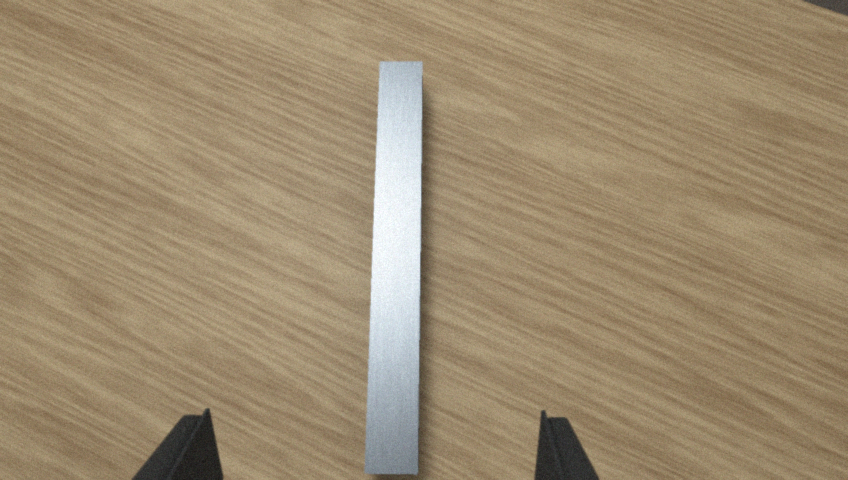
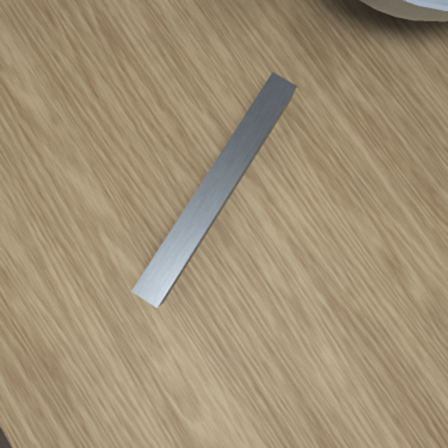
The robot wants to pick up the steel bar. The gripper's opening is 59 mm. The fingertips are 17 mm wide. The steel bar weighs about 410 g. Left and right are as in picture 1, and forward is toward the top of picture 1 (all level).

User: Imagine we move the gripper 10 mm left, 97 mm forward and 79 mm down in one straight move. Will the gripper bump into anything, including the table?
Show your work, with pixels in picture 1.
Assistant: Path of the gripper's tip: (376, 444) to (377, 154)
Height above the table: 111 mm to 31 mm
Nothing is in the way.
Answer: No.
